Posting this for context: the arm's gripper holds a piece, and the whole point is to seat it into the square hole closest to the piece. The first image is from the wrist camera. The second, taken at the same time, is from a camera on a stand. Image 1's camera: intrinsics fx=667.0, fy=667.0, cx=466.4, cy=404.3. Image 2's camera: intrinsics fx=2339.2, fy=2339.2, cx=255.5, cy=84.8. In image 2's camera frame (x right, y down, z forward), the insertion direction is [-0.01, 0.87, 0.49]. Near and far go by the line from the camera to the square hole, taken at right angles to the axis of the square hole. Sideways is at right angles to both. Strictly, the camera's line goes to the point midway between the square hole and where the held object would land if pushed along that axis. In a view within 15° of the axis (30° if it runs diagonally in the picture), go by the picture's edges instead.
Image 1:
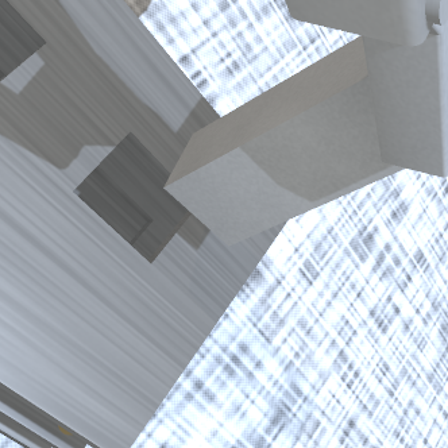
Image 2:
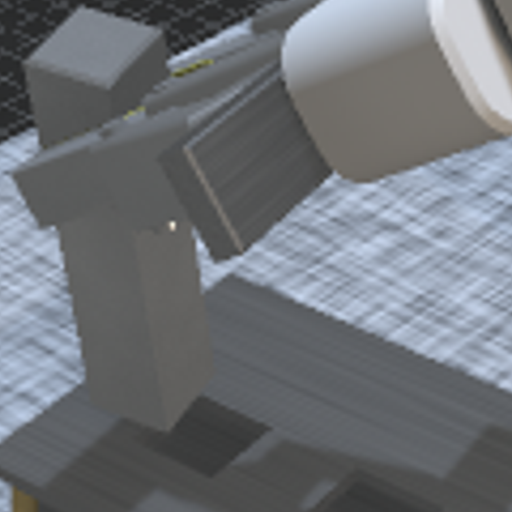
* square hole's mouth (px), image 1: (140, 198)
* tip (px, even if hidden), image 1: (208, 191)
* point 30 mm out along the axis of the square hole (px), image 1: (226, 165)
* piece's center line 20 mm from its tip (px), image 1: (276, 157)
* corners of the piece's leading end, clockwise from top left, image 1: (192, 140), (245, 193), (224, 242), (165, 189)
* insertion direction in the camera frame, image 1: [-0.81, 0.02, 0.59]
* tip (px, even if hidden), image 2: (154, 391)
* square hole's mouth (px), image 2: (201, 433)
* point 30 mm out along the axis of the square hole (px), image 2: (201, 302)
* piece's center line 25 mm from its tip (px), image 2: (137, 294)
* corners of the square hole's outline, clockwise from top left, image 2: (130, 439), (192, 390), (272, 427), (211, 478)
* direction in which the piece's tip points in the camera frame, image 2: [0.10, 0.78, 0.62]
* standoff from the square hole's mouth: 10.7 mm
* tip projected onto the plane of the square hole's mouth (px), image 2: (154, 437)
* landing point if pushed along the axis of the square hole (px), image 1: (180, 202)
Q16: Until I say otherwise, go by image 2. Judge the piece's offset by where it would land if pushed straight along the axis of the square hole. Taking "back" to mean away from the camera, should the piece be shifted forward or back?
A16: back
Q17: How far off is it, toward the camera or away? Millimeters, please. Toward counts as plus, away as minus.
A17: +1.1 mm
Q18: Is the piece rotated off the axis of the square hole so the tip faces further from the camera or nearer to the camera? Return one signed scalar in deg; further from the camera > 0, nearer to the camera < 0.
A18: 9.1
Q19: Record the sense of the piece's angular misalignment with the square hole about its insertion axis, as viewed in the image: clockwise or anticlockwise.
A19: anticlockwise
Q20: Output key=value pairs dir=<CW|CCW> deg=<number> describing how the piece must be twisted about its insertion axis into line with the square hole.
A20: dir=CW deg=5.6
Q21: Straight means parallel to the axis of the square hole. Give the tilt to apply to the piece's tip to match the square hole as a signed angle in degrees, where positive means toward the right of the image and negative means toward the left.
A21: -6.4°
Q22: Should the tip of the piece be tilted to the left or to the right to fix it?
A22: The tip should be tilted to the left.
